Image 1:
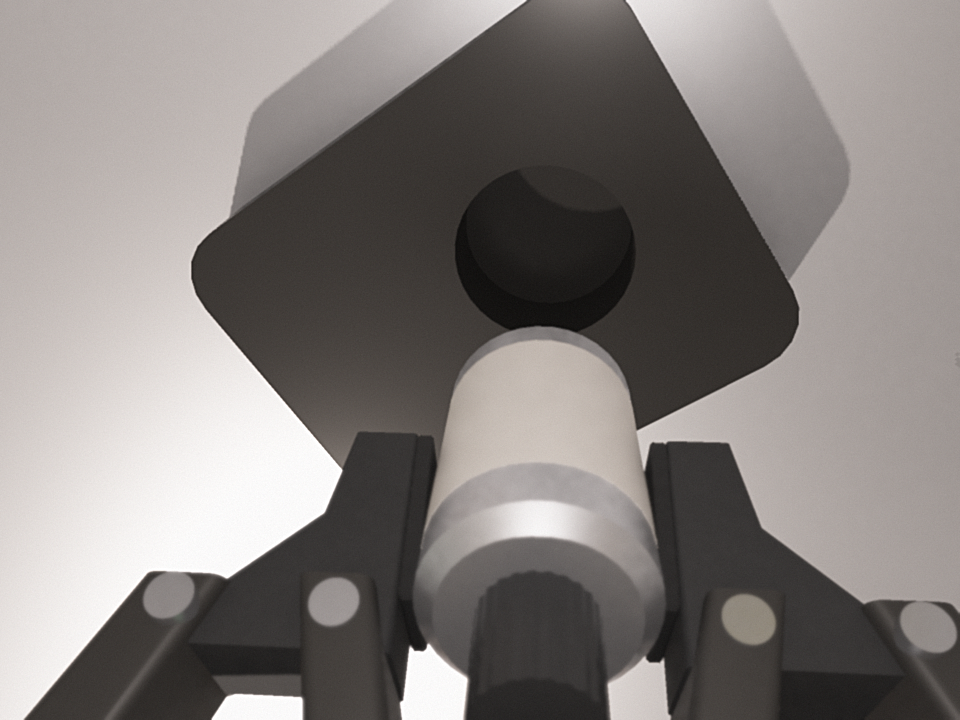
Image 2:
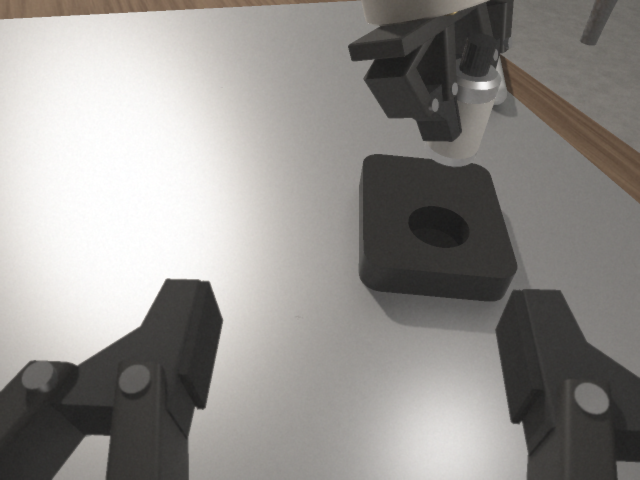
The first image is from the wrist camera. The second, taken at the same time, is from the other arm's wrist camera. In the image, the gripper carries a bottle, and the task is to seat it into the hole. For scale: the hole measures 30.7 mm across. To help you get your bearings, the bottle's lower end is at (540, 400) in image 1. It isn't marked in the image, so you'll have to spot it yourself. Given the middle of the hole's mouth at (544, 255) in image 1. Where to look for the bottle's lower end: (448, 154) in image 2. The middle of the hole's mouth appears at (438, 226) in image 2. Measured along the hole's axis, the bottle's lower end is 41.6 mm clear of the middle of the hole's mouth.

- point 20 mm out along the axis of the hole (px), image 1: (538, 300)
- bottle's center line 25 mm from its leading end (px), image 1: (539, 514)
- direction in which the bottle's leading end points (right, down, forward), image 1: [0.07, -0.43, 0.90]
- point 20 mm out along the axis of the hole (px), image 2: (448, 194)
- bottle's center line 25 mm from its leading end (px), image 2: (463, 105)
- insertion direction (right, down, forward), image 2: [-0.08, 0.72, 0.69]
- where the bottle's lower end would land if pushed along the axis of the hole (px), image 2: (428, 223)
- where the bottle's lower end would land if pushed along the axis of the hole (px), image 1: (552, 282)
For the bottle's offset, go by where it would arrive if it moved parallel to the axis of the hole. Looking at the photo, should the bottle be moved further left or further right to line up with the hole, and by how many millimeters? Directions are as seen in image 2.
Further right, 5 mm
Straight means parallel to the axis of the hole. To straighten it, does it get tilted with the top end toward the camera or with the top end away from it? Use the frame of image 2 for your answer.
Top away
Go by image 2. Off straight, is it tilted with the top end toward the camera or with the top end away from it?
Top toward
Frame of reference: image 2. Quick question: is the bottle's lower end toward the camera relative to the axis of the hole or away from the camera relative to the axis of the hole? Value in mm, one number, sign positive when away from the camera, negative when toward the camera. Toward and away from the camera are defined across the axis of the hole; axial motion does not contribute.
0
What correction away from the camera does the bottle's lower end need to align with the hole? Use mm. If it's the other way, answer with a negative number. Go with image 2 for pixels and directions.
0
